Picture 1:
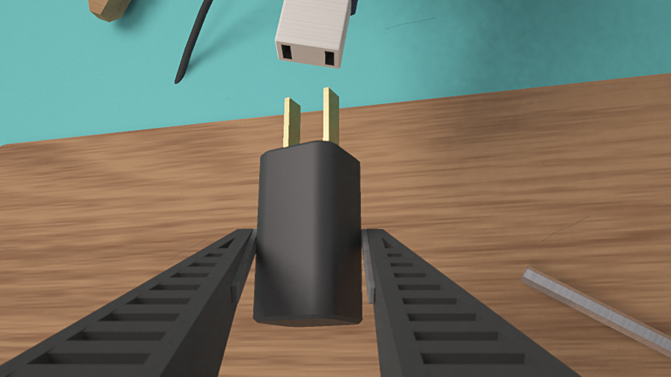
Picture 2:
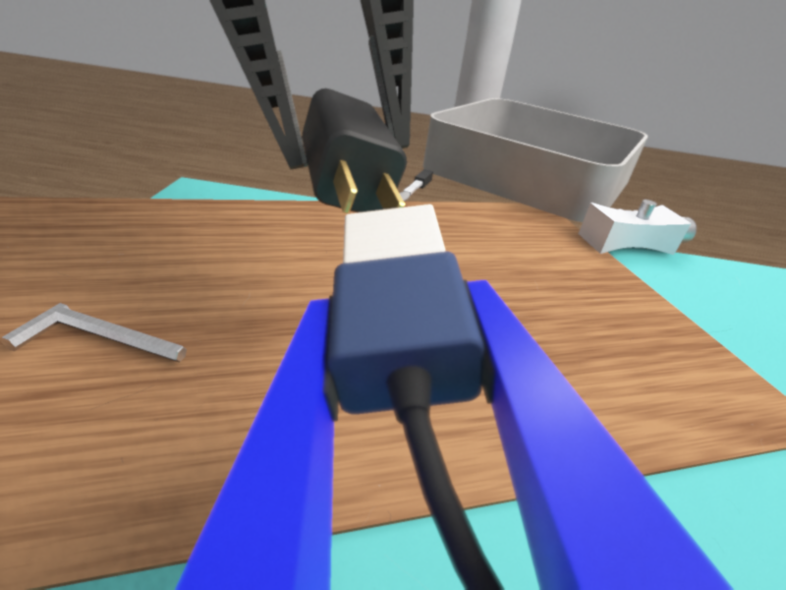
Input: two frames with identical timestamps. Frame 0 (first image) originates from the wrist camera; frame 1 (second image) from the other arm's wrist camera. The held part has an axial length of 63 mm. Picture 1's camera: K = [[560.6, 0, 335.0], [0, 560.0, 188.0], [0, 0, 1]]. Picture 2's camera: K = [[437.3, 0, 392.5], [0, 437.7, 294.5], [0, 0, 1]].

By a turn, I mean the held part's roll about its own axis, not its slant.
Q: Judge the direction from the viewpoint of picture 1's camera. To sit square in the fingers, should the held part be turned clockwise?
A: Yes
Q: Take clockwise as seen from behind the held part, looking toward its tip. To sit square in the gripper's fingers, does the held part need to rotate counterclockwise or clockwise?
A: Clockwise
